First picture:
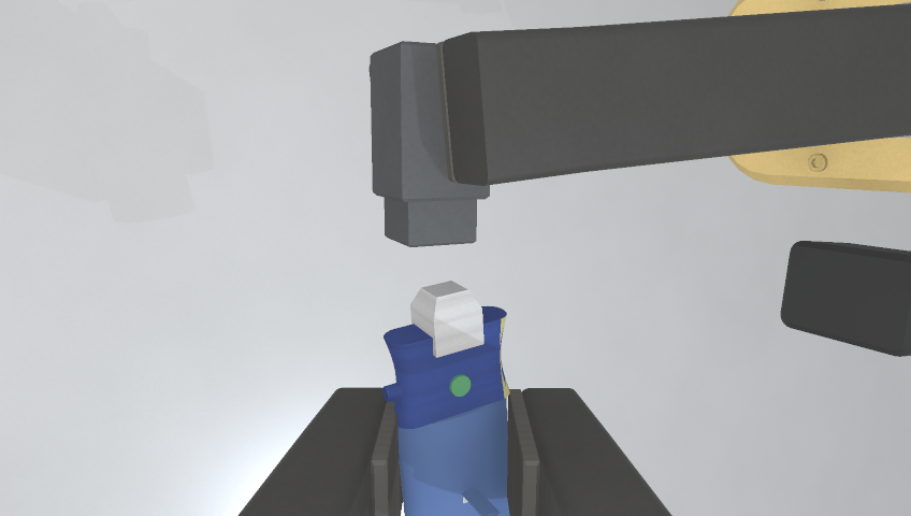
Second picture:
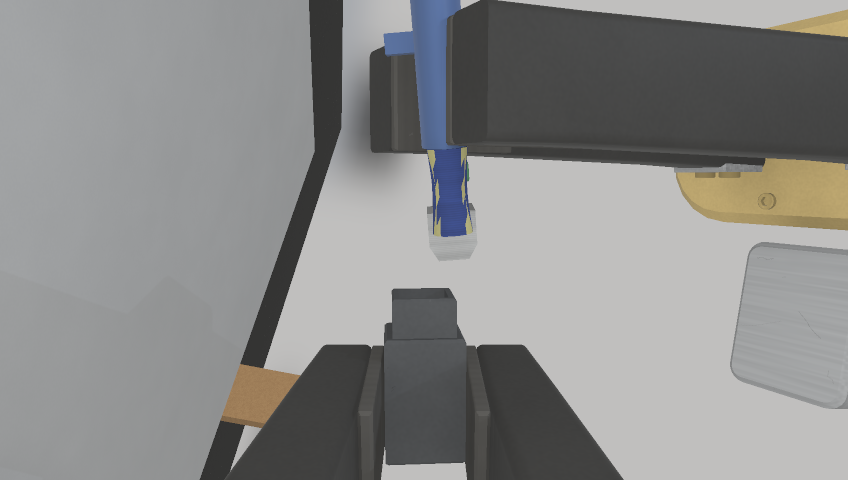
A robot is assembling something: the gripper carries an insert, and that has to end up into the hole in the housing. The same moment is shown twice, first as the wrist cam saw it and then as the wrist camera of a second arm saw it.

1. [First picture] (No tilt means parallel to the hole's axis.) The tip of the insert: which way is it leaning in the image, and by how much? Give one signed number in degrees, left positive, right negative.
4°
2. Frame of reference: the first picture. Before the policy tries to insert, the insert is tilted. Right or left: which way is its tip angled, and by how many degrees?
Left, 4 degrees
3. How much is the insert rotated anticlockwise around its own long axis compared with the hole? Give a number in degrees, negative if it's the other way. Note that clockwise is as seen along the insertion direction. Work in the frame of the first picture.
-4
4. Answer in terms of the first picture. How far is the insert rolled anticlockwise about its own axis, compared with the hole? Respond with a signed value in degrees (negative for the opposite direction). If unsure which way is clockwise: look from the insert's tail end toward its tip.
-4
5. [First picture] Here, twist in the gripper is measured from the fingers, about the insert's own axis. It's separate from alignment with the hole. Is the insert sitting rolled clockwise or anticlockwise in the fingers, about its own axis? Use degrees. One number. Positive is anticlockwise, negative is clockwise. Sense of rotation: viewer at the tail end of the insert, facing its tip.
-28
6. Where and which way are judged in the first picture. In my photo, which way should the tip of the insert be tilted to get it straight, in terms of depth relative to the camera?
Away from the camera
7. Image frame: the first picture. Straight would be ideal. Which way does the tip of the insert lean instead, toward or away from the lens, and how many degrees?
Toward the lens, 7°
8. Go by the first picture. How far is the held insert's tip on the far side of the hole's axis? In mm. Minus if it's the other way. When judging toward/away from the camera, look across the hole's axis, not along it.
-5.2
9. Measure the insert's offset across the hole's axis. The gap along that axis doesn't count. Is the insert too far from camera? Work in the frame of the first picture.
No
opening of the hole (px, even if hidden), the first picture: [429, 240]
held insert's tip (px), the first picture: [444, 288]
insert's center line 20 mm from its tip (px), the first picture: [452, 402]
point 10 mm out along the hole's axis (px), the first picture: [429, 300]
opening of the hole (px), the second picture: [422, 293]
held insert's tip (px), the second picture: [453, 256]
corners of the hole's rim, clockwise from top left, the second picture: [398, 289], [444, 288], [448, 297], [399, 298]
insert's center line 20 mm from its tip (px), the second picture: [445, 147]
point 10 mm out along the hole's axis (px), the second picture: [422, 239]
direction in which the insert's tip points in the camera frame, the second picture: [0.08, 0.97, 0.21]
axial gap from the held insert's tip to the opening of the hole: 6.8 mm
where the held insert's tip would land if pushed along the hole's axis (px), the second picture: [453, 293]
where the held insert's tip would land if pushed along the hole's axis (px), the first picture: [444, 245]
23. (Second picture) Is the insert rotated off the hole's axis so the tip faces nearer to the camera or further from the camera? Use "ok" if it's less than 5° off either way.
further
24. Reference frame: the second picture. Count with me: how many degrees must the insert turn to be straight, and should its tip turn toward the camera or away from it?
7 degrees, toward the camera.
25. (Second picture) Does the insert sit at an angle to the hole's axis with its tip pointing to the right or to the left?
right
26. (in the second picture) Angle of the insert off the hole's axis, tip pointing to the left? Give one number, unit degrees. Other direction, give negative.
-4
